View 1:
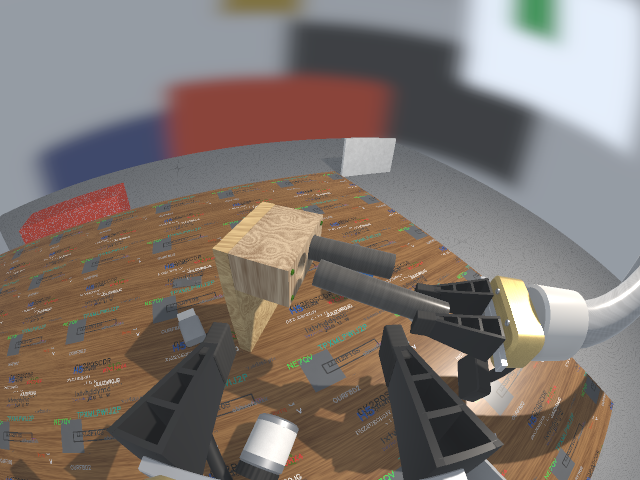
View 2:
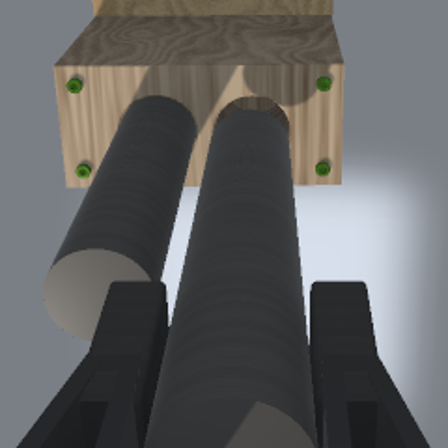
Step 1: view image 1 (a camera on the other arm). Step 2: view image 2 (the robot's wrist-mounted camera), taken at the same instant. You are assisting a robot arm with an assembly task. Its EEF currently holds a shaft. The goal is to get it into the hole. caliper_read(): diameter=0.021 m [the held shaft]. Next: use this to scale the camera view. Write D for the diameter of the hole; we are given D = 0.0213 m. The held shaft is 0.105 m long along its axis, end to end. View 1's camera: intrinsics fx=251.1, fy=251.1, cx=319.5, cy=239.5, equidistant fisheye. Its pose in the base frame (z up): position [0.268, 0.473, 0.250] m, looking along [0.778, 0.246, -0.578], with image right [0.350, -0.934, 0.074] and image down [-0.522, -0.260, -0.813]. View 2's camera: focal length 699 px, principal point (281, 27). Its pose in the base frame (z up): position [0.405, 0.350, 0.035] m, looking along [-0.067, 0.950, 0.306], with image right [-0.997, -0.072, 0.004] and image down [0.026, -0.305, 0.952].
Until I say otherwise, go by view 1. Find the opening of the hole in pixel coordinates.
(301, 266)
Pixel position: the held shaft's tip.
(317, 272)
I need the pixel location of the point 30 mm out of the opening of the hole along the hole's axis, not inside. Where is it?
(339, 276)
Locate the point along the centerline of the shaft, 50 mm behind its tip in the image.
(379, 294)
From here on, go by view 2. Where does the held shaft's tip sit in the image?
(249, 147)
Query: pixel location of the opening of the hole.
(252, 131)
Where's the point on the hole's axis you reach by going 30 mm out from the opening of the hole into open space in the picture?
(248, 187)
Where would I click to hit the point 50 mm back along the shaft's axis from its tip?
(244, 242)
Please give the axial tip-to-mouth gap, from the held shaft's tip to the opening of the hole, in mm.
12.5 mm
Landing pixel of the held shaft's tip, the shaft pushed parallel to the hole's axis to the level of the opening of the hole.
(251, 126)
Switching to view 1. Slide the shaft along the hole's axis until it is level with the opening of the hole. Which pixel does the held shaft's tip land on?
(301, 268)
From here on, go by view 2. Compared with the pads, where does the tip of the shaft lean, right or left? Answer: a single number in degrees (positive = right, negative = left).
-1
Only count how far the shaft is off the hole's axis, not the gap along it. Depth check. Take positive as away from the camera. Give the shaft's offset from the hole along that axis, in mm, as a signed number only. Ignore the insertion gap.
-1.4
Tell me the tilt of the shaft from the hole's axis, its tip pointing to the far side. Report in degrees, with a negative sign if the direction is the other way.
7
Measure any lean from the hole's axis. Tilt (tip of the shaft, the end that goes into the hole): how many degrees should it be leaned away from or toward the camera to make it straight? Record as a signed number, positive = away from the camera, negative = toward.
-7°
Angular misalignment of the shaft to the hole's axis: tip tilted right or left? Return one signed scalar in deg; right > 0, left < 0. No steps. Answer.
0
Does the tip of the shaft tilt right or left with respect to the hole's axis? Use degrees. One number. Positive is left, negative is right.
0
